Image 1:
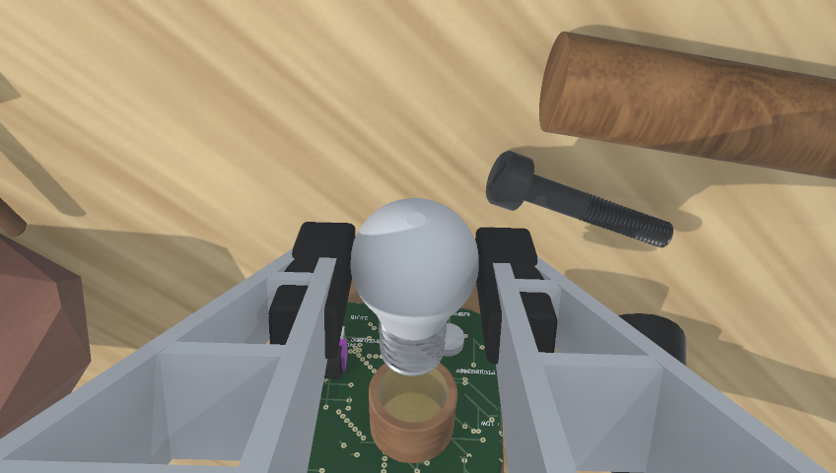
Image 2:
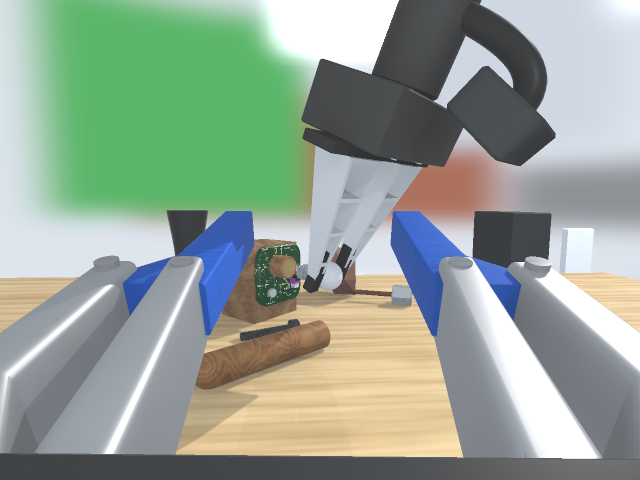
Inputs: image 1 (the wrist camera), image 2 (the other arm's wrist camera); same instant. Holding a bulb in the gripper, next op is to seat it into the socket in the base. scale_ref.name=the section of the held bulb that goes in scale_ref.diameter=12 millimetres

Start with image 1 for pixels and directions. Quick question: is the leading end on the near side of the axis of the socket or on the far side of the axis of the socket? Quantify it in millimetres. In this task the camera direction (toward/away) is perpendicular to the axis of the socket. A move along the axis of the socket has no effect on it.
Far side, 2 mm
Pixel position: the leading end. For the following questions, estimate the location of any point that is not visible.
[412, 349]
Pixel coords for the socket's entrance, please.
[413, 390]
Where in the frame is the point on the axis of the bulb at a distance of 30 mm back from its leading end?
[415, 241]
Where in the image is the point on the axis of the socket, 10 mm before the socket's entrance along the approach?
[414, 362]
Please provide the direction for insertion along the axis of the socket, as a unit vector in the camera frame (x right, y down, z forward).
[-0.02, 0.66, 0.75]
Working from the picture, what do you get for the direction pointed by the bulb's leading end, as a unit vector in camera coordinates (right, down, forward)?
[-0.02, 0.66, 0.75]
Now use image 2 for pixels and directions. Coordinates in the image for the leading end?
[301, 271]
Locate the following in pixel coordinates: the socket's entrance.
[289, 267]
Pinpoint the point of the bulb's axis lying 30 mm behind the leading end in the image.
[333, 276]
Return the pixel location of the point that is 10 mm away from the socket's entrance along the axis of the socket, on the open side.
[299, 269]
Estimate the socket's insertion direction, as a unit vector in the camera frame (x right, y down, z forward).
[-0.79, -0.07, 0.61]
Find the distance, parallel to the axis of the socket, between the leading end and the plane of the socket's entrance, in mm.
12 mm
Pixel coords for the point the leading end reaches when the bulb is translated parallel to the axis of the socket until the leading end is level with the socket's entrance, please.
[289, 269]
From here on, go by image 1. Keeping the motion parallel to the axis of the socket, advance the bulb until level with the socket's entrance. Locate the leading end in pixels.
[411, 383]
